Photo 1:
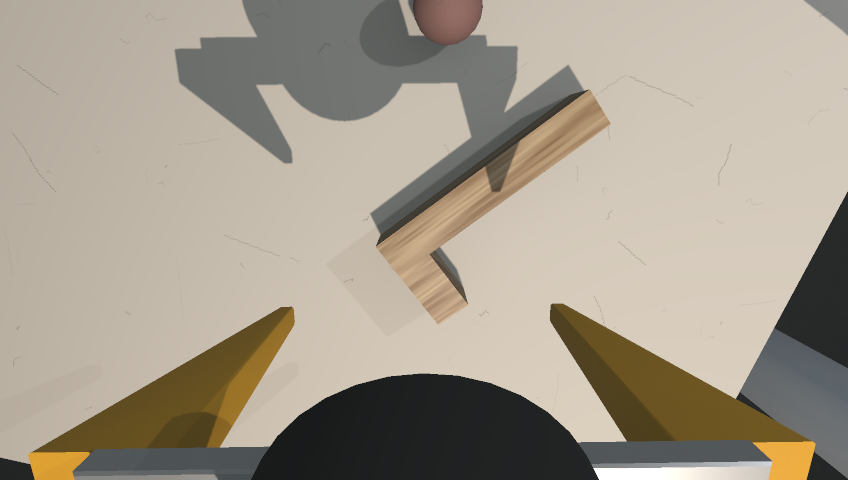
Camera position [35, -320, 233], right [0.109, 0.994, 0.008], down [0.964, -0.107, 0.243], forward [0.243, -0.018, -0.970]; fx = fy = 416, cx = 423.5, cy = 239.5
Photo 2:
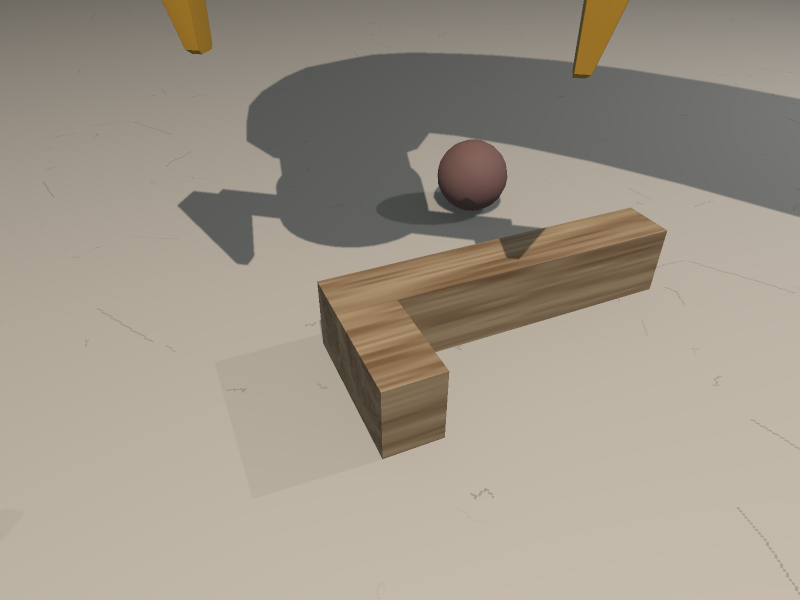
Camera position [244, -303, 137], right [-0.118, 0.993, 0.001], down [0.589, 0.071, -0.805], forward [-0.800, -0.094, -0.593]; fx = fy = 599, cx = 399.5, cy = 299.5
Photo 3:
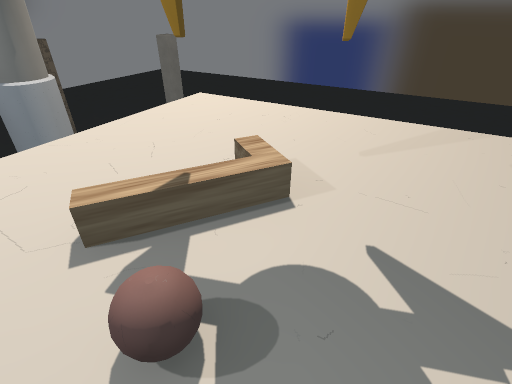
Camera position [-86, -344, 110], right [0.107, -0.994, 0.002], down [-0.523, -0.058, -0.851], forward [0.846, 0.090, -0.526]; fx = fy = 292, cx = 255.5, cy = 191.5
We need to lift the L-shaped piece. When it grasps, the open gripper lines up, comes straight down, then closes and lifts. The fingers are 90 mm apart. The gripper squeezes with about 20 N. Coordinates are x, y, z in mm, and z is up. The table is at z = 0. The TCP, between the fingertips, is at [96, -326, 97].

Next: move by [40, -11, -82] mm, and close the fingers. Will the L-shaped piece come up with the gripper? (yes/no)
no

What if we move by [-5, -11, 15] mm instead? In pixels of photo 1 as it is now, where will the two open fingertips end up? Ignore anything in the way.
[240, 323] and [527, 319]

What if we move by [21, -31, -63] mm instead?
[278, 308] and [455, 306]

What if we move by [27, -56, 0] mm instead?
[156, 397] and [400, 394]

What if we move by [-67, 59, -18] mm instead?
[440, 100] and [695, 97]
